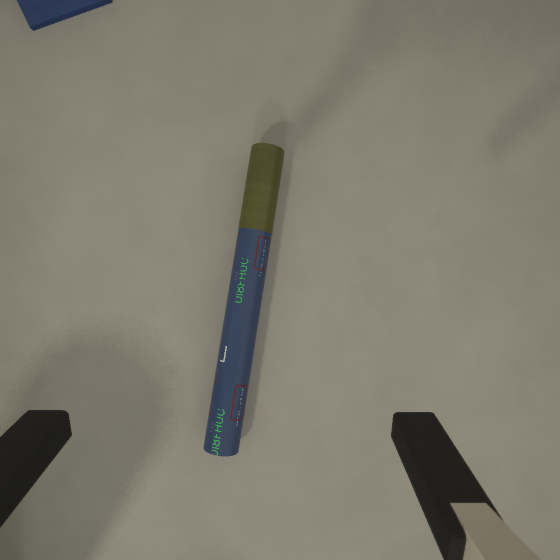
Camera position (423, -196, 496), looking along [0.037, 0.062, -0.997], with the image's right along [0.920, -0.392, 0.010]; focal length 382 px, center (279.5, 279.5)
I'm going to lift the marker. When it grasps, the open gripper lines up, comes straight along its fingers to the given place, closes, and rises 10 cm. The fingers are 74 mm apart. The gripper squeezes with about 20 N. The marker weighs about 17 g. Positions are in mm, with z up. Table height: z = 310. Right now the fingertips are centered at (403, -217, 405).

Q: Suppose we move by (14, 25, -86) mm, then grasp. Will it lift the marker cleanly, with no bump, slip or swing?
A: Yes

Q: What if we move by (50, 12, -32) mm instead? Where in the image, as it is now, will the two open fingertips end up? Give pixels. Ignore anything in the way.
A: (257, 293) and (486, 295)

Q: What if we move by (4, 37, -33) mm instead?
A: (98, 279) and (326, 281)

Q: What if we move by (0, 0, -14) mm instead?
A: (100, 406) and (375, 408)

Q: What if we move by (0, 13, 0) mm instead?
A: (51, 370) and (368, 372)

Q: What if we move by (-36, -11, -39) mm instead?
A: (42, 463) and (269, 464)
